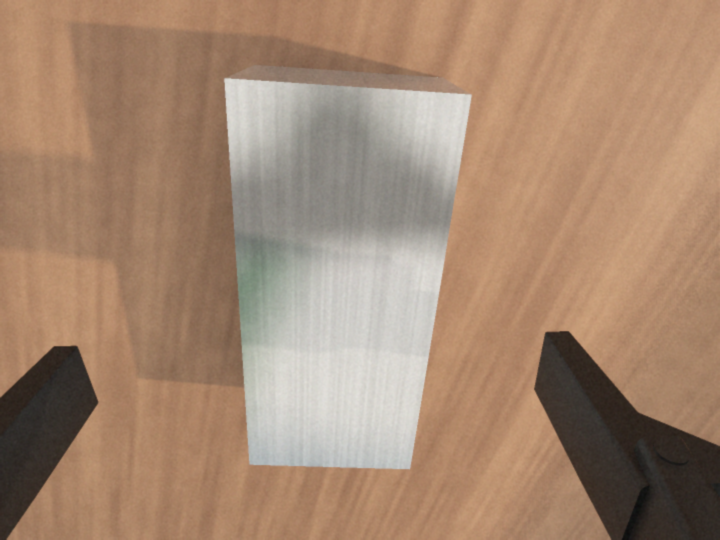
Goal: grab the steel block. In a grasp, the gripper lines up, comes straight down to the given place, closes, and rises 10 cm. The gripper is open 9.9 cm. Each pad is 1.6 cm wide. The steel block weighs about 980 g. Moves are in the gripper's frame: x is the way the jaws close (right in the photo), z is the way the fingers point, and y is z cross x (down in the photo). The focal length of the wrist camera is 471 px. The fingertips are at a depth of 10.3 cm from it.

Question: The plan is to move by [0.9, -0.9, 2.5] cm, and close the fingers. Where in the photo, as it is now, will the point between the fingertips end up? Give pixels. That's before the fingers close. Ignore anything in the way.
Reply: [353, 276]

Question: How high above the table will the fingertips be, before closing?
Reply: 1.2 cm

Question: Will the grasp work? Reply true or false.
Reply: true
